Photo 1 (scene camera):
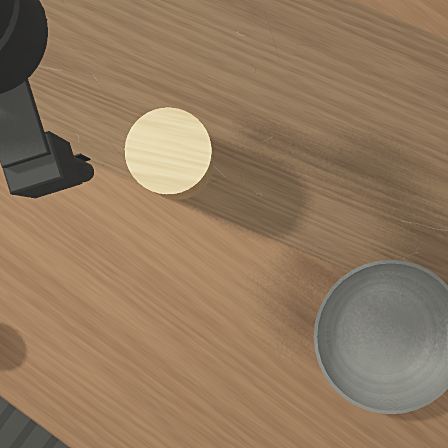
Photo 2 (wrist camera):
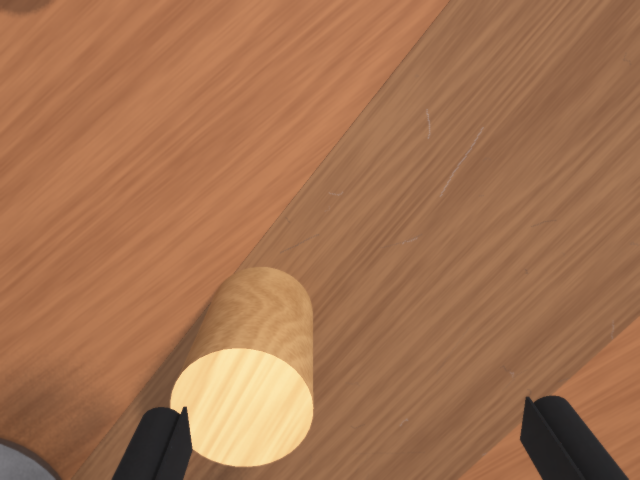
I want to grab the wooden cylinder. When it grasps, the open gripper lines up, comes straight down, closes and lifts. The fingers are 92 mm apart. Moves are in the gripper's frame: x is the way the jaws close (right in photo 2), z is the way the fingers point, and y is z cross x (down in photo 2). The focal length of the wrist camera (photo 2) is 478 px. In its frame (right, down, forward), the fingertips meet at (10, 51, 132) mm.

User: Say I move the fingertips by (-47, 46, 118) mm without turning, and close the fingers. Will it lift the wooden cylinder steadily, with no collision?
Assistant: Yes

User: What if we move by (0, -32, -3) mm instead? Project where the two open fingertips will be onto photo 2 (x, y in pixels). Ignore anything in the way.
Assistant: (173, 329) and (541, 319)
